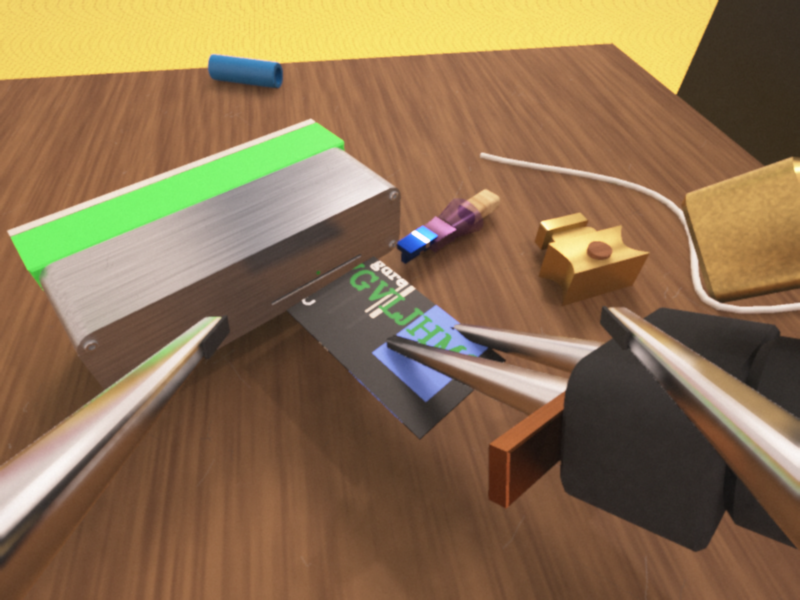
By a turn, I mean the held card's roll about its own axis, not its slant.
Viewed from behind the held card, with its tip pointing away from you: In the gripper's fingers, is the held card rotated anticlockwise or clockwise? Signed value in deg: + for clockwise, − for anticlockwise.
-20
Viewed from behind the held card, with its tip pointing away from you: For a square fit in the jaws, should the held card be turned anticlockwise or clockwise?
Clockwise
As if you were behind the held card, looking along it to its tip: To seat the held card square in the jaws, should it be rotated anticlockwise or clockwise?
Clockwise
